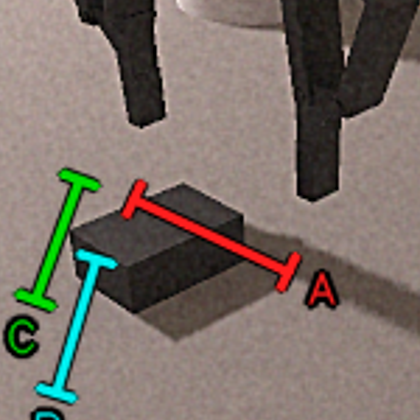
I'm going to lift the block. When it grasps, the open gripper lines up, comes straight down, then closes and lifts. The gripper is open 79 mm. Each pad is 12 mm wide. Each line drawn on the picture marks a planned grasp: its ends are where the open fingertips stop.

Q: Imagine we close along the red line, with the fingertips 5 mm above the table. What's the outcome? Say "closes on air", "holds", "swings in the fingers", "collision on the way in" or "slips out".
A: holds
